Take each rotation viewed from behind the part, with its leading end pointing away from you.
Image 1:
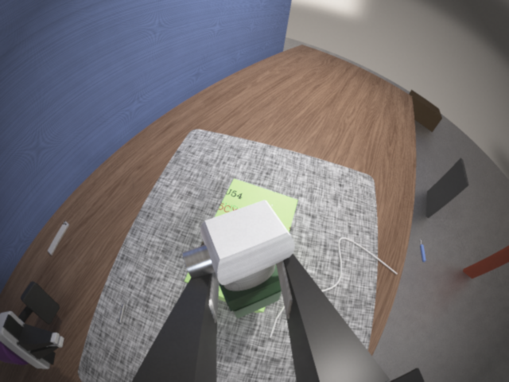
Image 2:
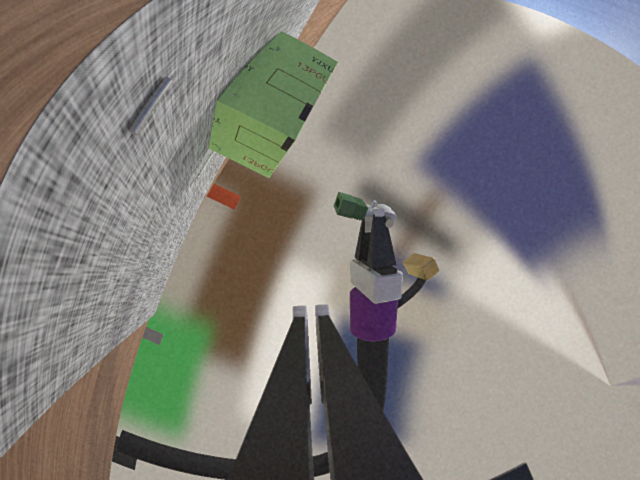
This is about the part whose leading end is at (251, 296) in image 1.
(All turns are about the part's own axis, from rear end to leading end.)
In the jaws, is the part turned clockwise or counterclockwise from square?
Counterclockwise
